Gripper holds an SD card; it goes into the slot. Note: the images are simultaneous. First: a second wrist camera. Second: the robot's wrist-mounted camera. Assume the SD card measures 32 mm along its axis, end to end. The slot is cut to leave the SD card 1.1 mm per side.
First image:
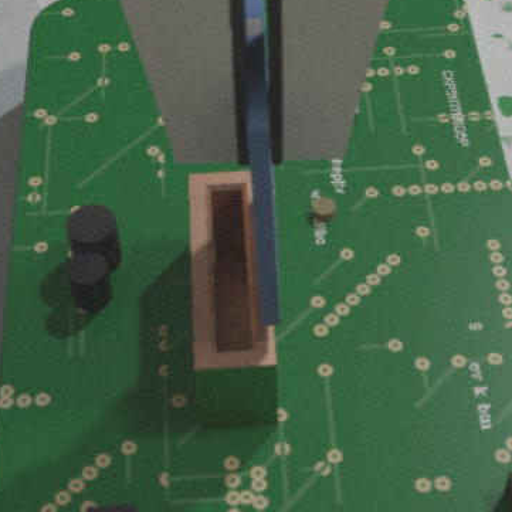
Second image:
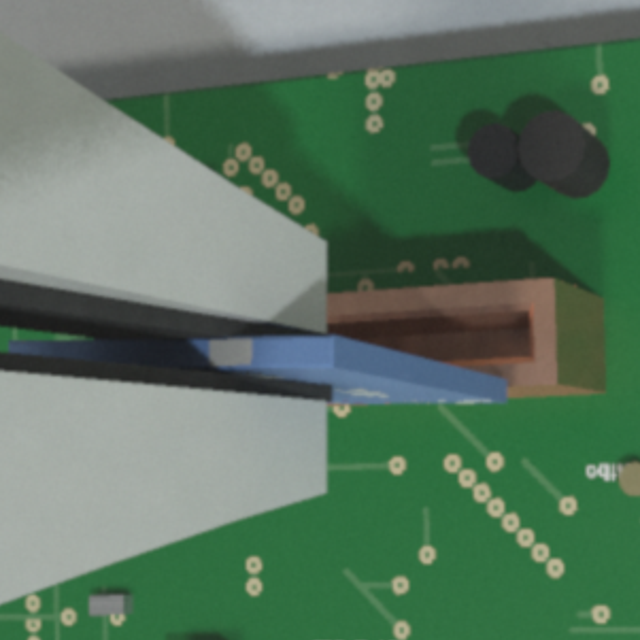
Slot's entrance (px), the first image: (229, 263)
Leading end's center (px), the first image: (269, 252)
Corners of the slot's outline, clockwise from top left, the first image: (209, 188), (241, 186), (252, 346), (216, 349)
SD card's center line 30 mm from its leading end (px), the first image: (256, 68)
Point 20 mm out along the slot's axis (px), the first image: (221, 155)
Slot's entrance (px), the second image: (398, 340)
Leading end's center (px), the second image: (385, 392)
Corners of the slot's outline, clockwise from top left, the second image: (275, 325), (527, 309), (528, 356), (276, 370)
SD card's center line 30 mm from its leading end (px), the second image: (183, 356)
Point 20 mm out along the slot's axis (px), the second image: (271, 314)
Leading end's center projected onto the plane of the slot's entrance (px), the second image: (396, 393)
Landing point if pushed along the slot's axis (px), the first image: (269, 263)
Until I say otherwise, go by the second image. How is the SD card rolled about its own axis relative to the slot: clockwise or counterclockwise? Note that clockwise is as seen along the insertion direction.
Clockwise
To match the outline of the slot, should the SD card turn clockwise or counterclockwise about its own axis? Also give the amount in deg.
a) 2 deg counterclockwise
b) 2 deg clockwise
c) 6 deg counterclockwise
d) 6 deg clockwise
a
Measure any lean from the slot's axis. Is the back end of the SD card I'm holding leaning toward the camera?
Yes.
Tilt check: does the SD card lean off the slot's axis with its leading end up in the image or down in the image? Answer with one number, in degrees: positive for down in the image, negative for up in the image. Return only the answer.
2
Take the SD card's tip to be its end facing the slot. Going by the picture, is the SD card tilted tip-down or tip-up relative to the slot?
tip-down
